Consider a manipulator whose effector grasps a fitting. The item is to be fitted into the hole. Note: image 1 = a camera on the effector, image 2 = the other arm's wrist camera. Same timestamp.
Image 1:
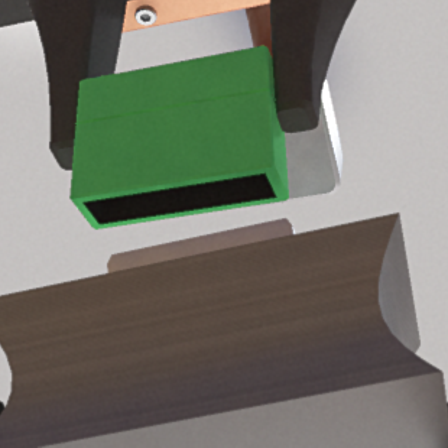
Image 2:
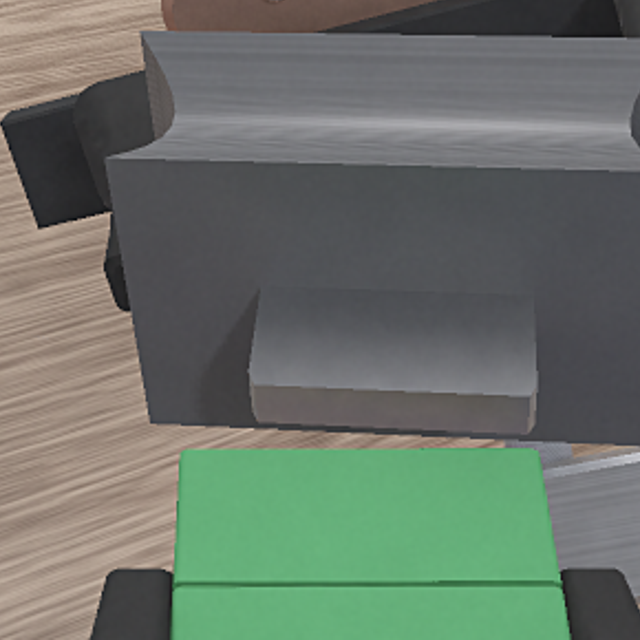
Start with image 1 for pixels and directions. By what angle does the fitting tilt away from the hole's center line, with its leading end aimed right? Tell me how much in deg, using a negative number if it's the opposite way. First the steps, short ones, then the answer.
Leading end at (202, 245)
20 mm back along its center line: (217, 371)
If it were straight, that would be at (202, 373)
The difference has a component of 14.8 px right
At about 7.13 px/mm, that's 14.8 / 7.13 = 2.1 mm
Its back end leans asin(2.1 / 20) = 6° that way, so its leading end points left
Final answer: -6
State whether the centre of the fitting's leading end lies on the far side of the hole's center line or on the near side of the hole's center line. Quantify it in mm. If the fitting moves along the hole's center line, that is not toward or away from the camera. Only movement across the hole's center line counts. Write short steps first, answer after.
Leading end at (202, 245), hole at (179, 200)
Gap along the axis ≈ 8.5 mm
Pushed straight in, it lands at (201, 196)
Its miss has a component of 3.3 px to the near side
Scale that way ≈ 3.25 px/mm
Offset = 3.3 / 3.25 = 1.0 mm
Final answer: 1.0 mm to the near side
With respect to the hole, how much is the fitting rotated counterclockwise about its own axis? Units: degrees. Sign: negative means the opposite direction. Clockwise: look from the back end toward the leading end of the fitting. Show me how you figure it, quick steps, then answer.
Across its leading end, its midline runs from (116, 263) to (289, 227)
Matched to the hole, that would run from (118, 265) to (288, 224)
So it's rolled about 4° clockwise
Final answer: -4
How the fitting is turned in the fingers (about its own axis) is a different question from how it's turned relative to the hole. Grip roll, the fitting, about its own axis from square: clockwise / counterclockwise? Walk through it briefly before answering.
Across its leading end, its midline runs from (116, 263) to (289, 227)
Square in the fingers, that would run from (113, 252) to (289, 238)
So it's rolled about 15° counterclockwise
Final answer: Counterclockwise
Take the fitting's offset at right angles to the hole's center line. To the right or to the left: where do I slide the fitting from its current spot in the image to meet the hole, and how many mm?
To the left, 3.6 mm
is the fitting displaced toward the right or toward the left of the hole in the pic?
toward the right
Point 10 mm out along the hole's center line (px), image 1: (178, 257)
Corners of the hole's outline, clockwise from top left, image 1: (81, 202), (265, 172), (277, 197), (99, 225)
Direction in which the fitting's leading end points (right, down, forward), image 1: [-0.09, -0.75, 0.66]
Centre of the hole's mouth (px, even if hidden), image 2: (357, 482)
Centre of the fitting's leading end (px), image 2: (391, 409)
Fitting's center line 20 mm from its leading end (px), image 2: (399, 262)
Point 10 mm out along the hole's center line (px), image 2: (352, 398)
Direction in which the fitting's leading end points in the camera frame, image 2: [-0.10, 0.60, -0.79]
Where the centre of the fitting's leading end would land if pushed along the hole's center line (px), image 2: (396, 481)
